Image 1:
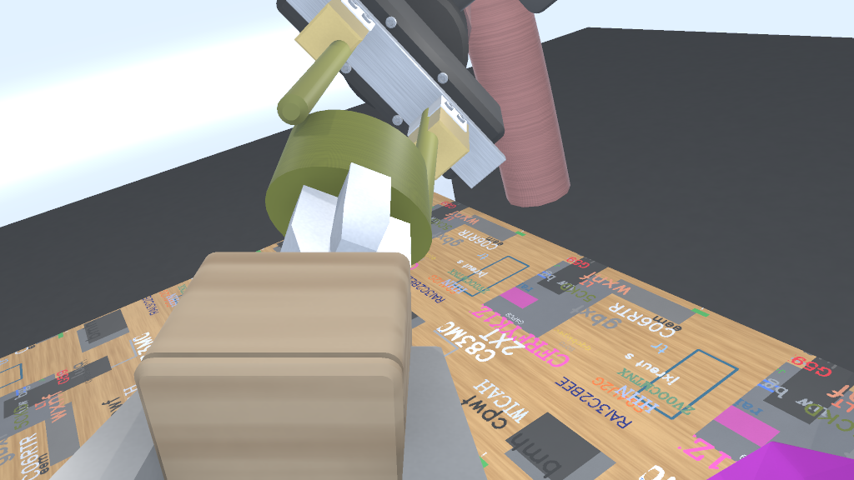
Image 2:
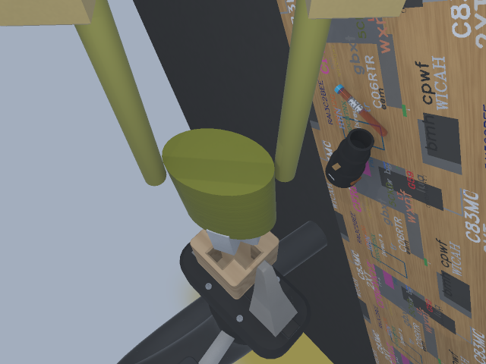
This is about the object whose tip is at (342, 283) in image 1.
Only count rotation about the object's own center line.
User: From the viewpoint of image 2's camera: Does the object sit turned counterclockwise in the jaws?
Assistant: No

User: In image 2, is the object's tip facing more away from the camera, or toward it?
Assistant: Away
